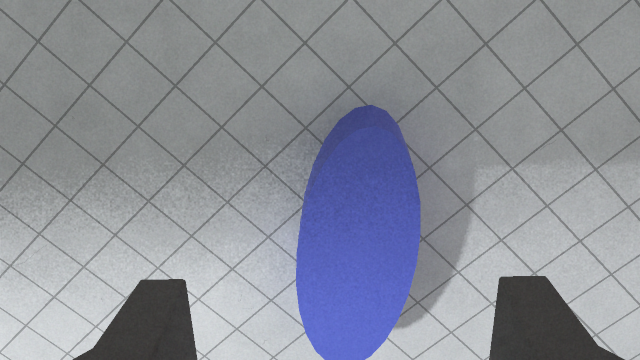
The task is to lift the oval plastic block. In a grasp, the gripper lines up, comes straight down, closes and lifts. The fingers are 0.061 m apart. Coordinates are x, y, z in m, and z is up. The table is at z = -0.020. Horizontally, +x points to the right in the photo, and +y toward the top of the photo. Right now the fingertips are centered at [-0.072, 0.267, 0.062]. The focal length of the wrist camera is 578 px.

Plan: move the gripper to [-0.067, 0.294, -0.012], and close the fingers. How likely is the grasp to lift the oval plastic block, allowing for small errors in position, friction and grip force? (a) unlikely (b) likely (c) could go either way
c
